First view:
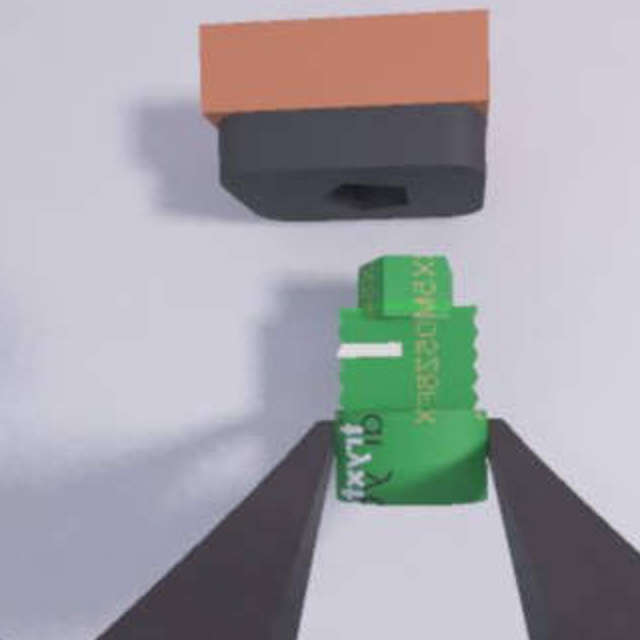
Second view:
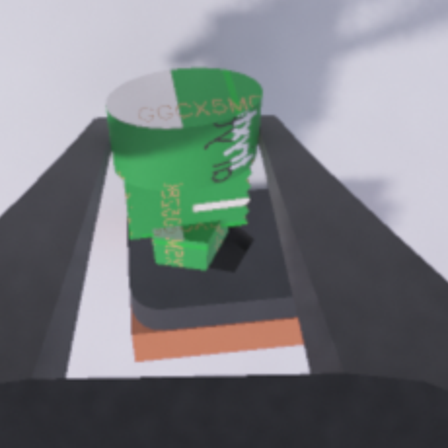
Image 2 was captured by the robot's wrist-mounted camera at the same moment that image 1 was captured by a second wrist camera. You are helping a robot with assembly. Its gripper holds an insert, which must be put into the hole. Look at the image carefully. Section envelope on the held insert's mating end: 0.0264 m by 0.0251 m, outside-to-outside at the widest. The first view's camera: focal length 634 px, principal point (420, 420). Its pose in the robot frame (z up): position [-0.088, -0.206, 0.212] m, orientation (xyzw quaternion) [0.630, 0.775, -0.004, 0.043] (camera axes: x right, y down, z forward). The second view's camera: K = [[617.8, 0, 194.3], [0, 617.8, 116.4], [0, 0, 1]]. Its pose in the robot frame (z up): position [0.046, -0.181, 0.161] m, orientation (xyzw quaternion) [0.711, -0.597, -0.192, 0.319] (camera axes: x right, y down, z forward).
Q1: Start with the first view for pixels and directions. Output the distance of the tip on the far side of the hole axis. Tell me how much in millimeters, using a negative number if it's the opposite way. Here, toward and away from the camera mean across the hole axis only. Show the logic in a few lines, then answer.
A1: The first view: tip at (408, 263), hole at (368, 197)
The second view: tip at (186, 239), hole at (217, 242)
Let g be the gap along the axis, d the offset away from the first view's camera, and s the offset to the right in the first view
s ≈ 11.0 mm
In the first view it looks 16.6 mm out along the axis: 0.96 g + 0.28 d - 0.01 s = 16.6
In the second view it looks 0.6 mm out along the axis: 0.58 g + 0.82 d - 0.04 s = 0.6
Solving: g = 21.5 mm, d = -13.9 mm
Answer: -13.9

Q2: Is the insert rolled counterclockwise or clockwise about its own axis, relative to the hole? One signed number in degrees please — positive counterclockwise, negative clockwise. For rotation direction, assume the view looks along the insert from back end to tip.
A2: 3

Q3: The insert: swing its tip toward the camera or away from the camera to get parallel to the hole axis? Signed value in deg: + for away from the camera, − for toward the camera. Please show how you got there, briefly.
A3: If it were straight, the insert would be seen about 79° from end-on
It's seen about 79° from end-on
Its back end leans 79 - 79 = 0°
Answer: 0

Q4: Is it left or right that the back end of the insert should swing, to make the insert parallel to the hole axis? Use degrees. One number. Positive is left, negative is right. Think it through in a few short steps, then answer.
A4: Tip at (408, 263)
50 mm back along its center line: (410, 449)
If it were straight, that would be at (410, 449)
The difference has a component of 0.0 px left
At about 3.68 px/mm, that's 0.0 / 3.68 = 0.0 mm
Its back end leans asin(0.0 / 50) = 0° that way
Answer: 0
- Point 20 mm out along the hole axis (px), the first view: (369, 268)
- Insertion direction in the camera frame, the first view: [-0.01, -1.00, -0.05]
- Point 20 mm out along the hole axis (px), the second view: (218, 209)
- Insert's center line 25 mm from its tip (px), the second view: (186, 190)
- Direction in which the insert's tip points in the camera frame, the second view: [0.00, 0.73, 0.69]
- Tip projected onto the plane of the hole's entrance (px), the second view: (187, 275)
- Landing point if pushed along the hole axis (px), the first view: (407, 182)
